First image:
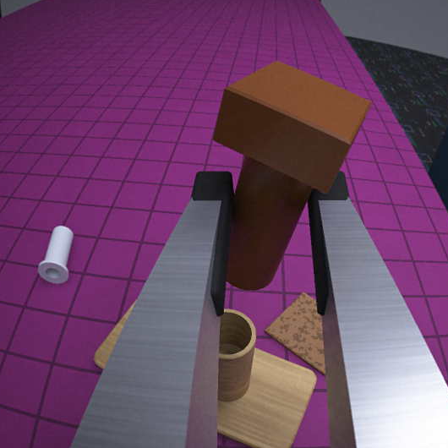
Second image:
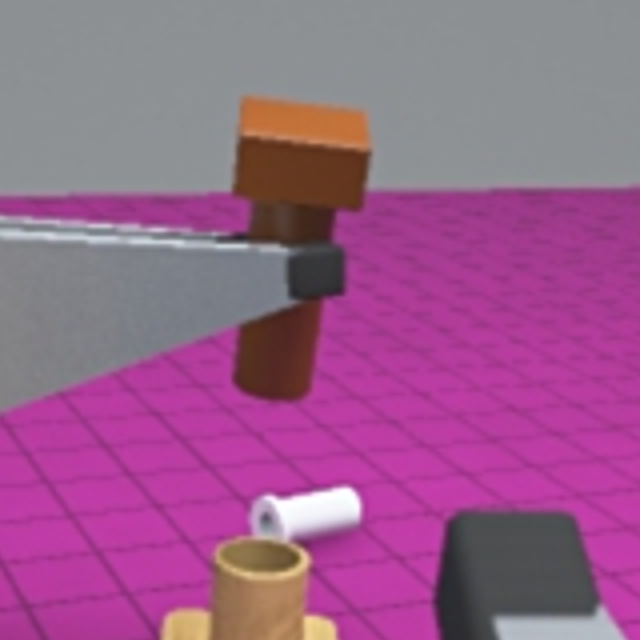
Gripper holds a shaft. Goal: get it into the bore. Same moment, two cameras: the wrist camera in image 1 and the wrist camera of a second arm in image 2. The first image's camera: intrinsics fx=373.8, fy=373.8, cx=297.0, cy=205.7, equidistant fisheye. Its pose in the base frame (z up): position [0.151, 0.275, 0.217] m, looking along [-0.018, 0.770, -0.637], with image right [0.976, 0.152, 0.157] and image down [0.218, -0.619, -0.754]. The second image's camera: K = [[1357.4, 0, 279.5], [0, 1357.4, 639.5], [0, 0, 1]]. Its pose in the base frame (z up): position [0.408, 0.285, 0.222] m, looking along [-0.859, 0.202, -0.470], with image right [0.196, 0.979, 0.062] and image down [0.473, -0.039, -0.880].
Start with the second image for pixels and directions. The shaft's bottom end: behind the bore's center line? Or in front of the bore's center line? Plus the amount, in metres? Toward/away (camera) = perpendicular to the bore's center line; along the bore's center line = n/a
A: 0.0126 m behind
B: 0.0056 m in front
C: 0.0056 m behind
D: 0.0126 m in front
B
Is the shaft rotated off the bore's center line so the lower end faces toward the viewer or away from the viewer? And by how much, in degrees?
away, 8°
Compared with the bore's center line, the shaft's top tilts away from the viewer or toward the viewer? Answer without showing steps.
toward
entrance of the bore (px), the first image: x=226, y=332
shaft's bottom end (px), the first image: x=246, y=266
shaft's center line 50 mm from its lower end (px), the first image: x=302, y=108
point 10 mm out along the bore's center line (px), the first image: x=227, y=318
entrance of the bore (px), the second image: x=261, y=556
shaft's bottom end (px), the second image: x=271, y=383
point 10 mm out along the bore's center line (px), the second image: x=263, y=515
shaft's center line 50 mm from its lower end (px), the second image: x=302, y=139
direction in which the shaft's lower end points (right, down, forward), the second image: [-0.12, 0.80, 0.59]
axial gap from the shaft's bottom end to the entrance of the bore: 0.0421 m
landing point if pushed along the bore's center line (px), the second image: x=260, y=566
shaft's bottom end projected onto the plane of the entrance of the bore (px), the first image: x=240, y=338
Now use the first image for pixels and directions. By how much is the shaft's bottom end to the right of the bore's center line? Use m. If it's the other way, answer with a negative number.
0.0051
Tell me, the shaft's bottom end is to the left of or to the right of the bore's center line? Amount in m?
right, 0.0051 m
